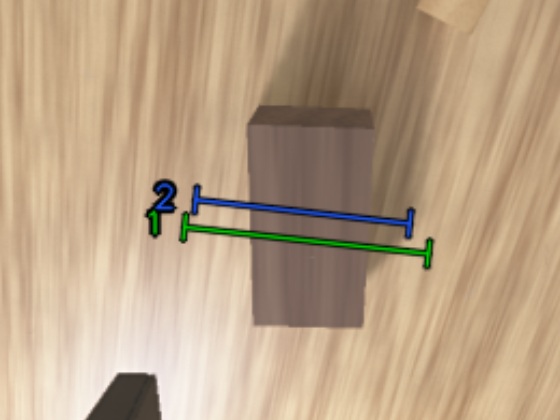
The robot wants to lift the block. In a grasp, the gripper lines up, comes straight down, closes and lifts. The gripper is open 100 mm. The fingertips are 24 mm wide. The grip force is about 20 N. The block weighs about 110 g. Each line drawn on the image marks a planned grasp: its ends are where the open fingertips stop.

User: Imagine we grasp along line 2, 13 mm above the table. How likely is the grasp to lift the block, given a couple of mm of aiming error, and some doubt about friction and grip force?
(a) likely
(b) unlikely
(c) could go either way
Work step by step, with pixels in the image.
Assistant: Open fingertips: [195, 199] and [409, 223]
Way in: clear.
The fingers overlap it by 26 mm from their tips.
Width at the pads: 51 mm
Once gripped, the pads press on it head-on.
Weight: about 110 g
Center of mass: [311, 217], 1 mm horizontally from the middle of where it's gripped
The pads can hold that.
Answer: a
